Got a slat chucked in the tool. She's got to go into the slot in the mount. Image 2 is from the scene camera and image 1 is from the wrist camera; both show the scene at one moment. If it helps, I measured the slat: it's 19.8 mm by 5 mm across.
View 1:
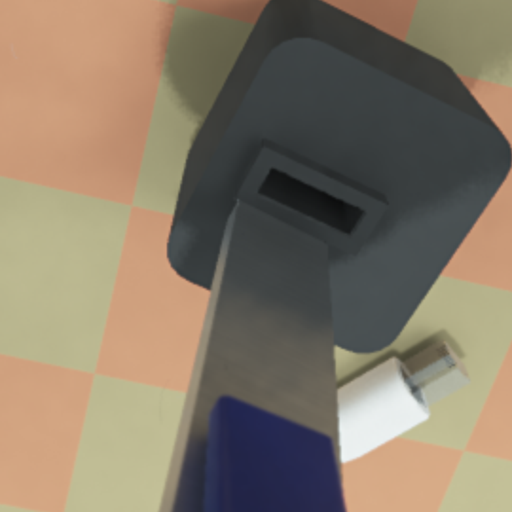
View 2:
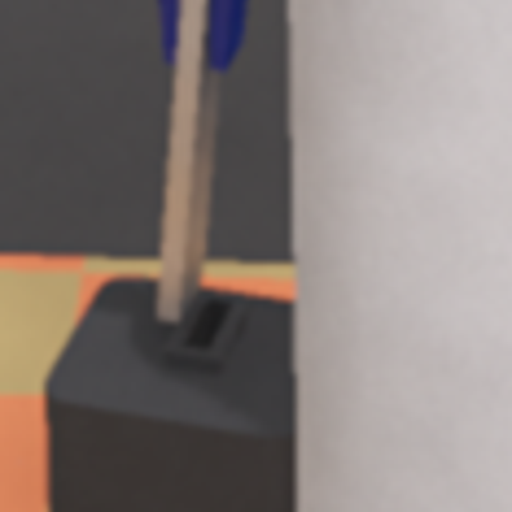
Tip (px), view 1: (277, 231)
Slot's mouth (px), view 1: (311, 202)
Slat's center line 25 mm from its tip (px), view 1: (272, 298)
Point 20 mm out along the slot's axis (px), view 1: (318, 258)
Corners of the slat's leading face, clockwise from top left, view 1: (238, 199), (327, 243), (315, 263), (227, 219)
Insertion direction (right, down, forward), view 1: [0.01, -0.32, 0.95]
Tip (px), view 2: (179, 301)
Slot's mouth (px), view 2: (208, 322)
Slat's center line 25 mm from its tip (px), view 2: (187, 204)
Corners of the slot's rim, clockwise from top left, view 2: (207, 296), (233, 300), (209, 349), (182, 344)
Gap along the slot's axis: 2 mm
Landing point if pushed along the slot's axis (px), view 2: (179, 309)
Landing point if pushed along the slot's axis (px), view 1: (277, 226)

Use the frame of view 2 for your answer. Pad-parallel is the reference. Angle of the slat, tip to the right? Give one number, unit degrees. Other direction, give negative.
-2

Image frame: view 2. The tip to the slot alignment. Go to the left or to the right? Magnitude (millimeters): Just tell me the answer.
7 mm right

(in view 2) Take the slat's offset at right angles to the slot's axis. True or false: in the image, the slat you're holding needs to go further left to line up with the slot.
False

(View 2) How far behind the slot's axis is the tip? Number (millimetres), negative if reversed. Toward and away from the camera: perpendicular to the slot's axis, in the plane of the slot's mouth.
6

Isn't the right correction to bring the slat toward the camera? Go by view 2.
Yes

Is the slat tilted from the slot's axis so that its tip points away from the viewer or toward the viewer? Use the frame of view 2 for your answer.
Toward

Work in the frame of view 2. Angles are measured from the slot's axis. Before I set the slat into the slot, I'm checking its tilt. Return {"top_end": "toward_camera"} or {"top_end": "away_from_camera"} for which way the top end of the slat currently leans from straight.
{"top_end": "away_from_camera"}

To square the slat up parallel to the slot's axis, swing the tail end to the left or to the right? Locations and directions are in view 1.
Right

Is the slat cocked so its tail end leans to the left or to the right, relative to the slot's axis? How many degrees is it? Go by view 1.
3° left
